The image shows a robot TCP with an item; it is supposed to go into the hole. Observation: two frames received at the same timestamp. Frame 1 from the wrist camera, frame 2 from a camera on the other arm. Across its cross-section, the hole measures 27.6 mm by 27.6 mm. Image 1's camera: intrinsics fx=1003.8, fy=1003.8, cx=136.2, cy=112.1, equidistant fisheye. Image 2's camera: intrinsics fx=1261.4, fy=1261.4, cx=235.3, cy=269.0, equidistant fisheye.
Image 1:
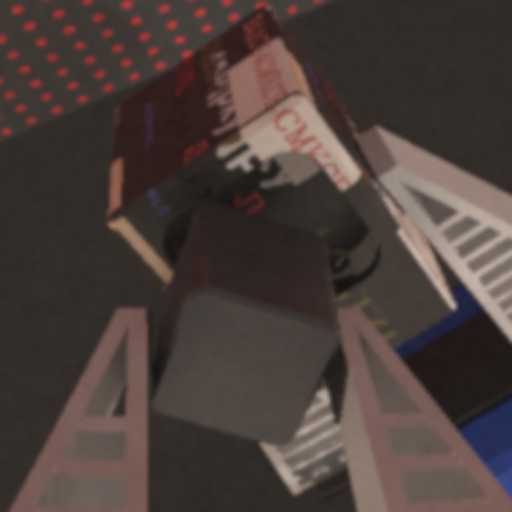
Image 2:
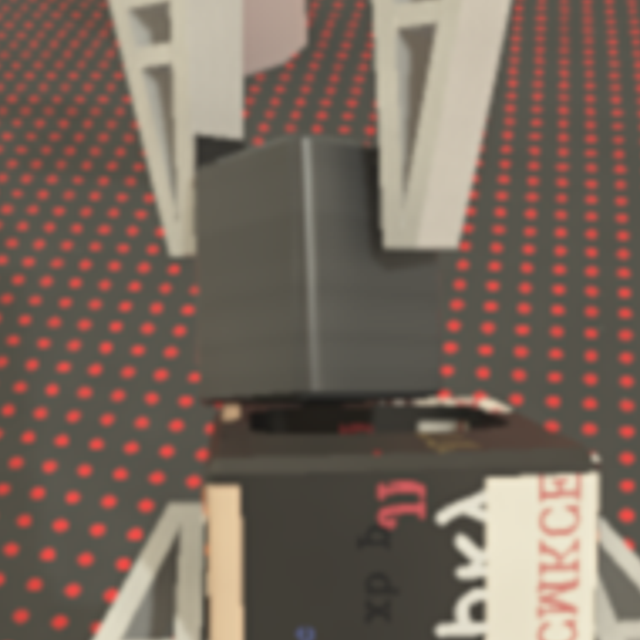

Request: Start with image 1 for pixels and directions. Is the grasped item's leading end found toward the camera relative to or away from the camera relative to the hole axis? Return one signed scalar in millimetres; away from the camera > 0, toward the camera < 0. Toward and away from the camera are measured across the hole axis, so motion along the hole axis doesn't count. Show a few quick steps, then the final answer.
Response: Image 1: leading end at [243, 274], hole at [273, 249]
Image 2: leading end at [320, 402], hole at [373, 417]
Let g be the gap along the axis, d the offset away from image 1's camera, and s the offset to the right in image 1
s ≈ -5.3 mm
In image 1 it looks 2.8 mm out along the axis: 0.55 g + 0.84 d + 0.03 s = 2.8
In image 2 it looks 1.8 mm out along the axis: 0.99 g - 0.11 d - 0.04 s = 1.8
Solving: g = 1.9 mm, d = 2.3 mm
Answer: 2.3

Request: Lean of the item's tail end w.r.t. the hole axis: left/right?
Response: left

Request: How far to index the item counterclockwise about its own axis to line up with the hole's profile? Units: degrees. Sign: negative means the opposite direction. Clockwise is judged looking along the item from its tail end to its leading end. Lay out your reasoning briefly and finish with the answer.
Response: Across its leading end, its midline runs from [183, 256] to [301, 292]
Matched to the hole, that would run from [206, 228] to [277, 319]
So it's rolled about 36° counterclockwise
Answer: -36

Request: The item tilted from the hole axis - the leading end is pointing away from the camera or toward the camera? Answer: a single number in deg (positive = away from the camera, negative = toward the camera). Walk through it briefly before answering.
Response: If it were straight, the item would be seen about 34° from end-on
It's seen about 28° from end-on
Its tail end leans 34 - 28 = 6° toward the camera, so its leading end points away from the camera
Answer: 6

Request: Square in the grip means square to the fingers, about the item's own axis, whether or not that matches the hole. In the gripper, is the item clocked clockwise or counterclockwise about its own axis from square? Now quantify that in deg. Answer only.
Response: clockwise, 16°

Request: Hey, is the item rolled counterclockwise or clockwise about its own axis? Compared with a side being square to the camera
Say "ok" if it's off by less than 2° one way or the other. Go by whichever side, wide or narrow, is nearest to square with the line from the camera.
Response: clockwise
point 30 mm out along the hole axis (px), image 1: [299, 374]
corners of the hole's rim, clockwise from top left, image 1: [147, 235], [300, 136], [394, 262], [249, 349]
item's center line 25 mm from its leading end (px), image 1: [243, 363]
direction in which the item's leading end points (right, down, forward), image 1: [0.09, -0.32, 0.94]
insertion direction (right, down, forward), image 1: [0.01, -0.42, 0.91]
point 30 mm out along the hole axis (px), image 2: [367, 146]
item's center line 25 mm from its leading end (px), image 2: [313, 180]
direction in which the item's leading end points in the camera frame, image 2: [0.03, 0.99, -0.14]
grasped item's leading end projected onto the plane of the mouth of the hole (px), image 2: [320, 418]
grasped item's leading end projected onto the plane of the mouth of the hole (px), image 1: [242, 268]
